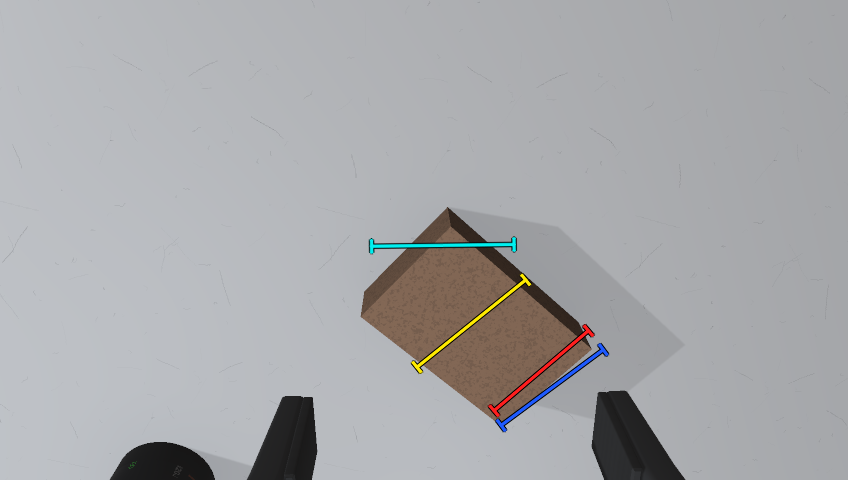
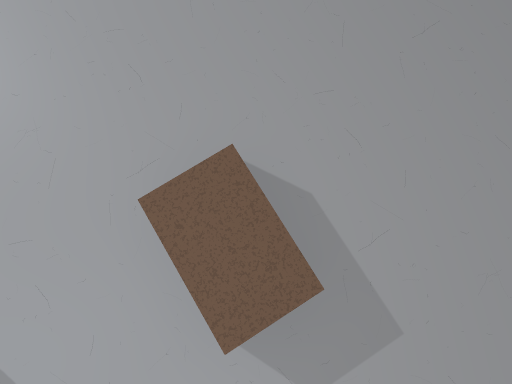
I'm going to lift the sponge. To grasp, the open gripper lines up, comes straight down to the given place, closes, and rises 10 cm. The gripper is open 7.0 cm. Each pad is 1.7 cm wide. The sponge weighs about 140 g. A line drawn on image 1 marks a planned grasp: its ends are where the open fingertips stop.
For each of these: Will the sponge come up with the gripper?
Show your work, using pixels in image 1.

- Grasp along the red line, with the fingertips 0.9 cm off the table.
Open fingertips: [494, 410] and [588, 330]
Way in: clear.
The fingers overlap it by 1.8 cm from their tips.
Width at the pads: 6.3 cm
Once gripped, the pads press on it head-on.
Weight: about 140 g
Center of mass: [475, 319], 4.8 cm horizontally from the middle of where it's gripped
The pads can hold that.
Answer: Yes.
